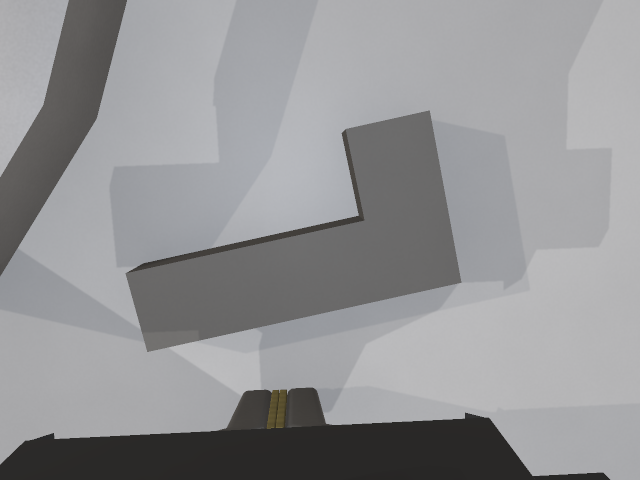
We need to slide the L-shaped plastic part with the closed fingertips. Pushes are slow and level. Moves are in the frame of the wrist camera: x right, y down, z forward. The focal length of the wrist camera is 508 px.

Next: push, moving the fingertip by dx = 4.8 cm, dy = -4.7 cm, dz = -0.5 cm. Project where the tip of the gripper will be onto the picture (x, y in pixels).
(452, 264)

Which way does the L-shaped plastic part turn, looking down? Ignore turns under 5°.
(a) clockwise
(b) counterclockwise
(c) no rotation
b

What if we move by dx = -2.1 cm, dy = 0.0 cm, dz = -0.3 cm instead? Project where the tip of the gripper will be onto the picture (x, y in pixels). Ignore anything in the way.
(206, 430)
